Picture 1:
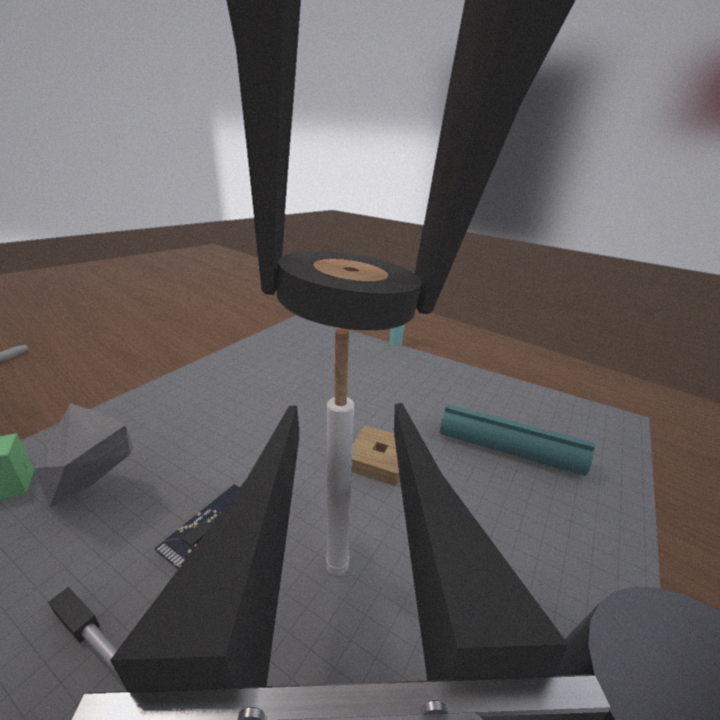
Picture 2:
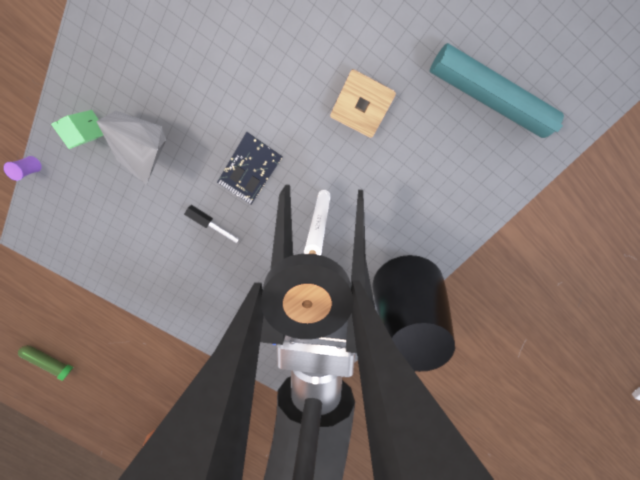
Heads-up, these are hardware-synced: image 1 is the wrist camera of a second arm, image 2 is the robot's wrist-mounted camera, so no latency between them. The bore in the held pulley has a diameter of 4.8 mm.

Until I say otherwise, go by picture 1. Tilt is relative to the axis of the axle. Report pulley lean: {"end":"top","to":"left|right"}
{"end":"top","to":"right"}
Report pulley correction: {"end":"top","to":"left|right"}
{"end":"top","to":"left"}
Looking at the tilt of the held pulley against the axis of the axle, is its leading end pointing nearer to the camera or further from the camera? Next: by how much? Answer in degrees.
Nearer, 1°
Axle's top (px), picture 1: (342,331)
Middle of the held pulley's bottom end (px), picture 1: (346,303)
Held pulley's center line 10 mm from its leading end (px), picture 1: (350,271)
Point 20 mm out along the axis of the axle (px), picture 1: (343,269)
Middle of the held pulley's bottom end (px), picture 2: (307,290)
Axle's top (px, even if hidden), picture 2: (307,279)
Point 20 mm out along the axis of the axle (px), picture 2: (302,304)
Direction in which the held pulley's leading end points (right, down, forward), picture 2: [-0.03, -0.46, 0.89]
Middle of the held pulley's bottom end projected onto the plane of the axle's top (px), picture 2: (309,279)
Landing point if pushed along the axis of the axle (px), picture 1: (345,331)
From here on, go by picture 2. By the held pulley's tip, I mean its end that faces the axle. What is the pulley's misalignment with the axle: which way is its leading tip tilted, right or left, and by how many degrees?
Left, 6 degrees
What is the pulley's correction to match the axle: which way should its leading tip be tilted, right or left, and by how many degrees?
Right, 6 degrees
